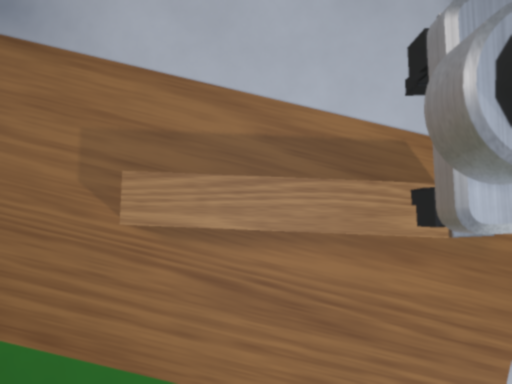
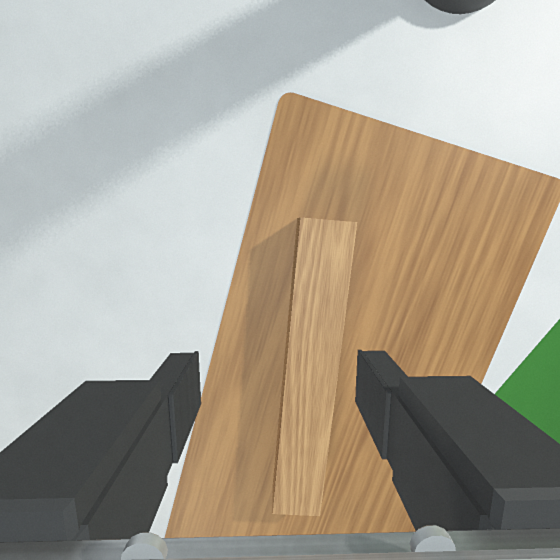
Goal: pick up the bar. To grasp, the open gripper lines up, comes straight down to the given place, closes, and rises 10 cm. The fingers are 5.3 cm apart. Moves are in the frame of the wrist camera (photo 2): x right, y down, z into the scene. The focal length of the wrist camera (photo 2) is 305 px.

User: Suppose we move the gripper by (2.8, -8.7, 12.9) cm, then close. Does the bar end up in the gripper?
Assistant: No.

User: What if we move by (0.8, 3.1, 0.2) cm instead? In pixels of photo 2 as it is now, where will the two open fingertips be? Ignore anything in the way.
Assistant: (226, 465) and (378, 462)

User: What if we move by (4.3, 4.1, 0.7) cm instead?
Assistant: (323, 485) and (467, 482)

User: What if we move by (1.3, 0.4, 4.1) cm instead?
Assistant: (250, 359) and (361, 358)

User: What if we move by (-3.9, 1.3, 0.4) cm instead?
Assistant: (92, 411) and (243, 409)

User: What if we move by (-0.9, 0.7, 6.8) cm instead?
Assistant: (215, 351) and (309, 350)

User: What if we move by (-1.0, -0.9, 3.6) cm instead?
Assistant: (199, 332) and (315, 331)

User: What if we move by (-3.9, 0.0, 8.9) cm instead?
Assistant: (174, 332) and (258, 331)

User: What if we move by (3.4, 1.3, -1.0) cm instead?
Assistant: (303, 430) and (474, 428)
